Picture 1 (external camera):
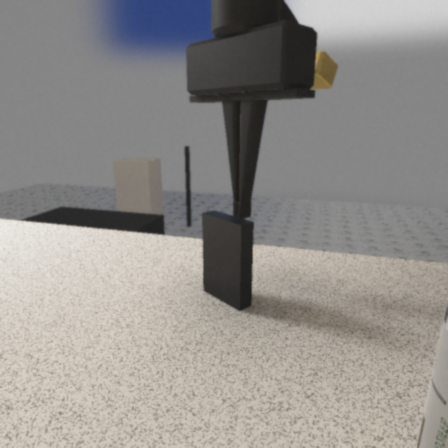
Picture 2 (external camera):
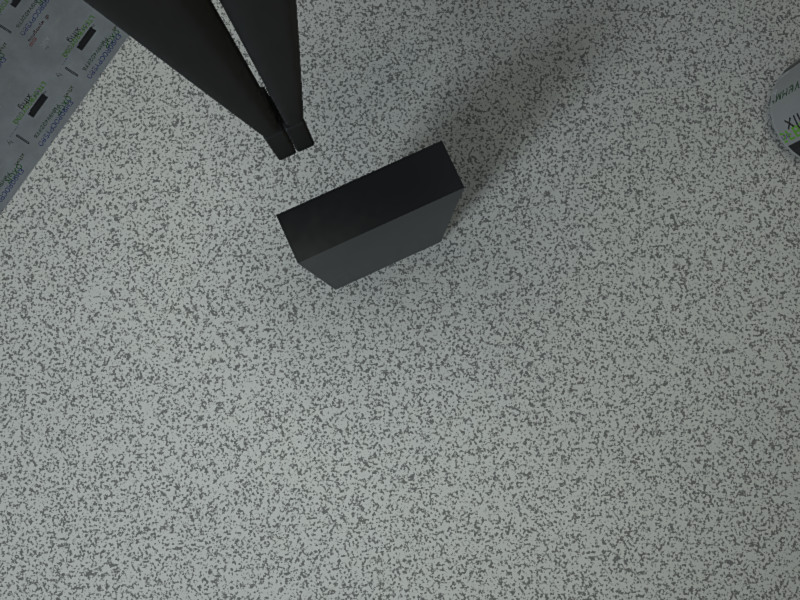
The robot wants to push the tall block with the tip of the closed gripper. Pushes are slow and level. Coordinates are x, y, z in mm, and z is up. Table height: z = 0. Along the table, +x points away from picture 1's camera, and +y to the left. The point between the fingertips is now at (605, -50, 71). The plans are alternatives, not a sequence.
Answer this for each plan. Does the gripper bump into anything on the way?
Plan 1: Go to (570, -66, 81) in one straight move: No.
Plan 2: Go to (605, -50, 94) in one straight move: No.
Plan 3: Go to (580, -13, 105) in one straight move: No.
